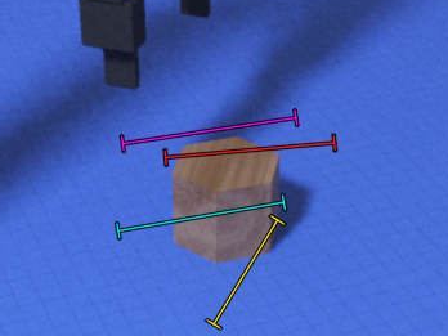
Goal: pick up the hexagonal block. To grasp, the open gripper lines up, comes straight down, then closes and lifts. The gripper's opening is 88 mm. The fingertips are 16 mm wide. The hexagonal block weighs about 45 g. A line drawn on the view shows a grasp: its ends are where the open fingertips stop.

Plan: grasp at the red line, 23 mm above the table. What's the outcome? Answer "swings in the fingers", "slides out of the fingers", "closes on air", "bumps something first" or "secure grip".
closes on air
